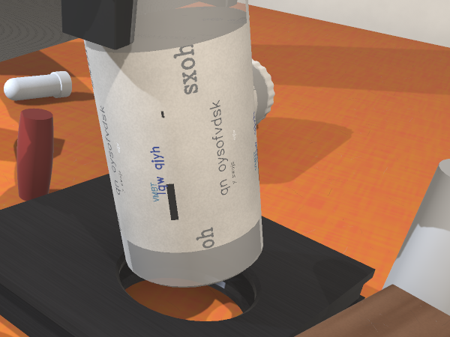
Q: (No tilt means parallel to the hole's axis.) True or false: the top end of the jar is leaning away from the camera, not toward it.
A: False
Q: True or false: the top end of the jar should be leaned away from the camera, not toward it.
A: True
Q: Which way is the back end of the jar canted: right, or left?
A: It's canted left.
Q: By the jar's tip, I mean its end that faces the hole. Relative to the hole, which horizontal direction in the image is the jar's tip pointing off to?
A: Right
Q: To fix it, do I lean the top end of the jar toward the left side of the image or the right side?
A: Right side
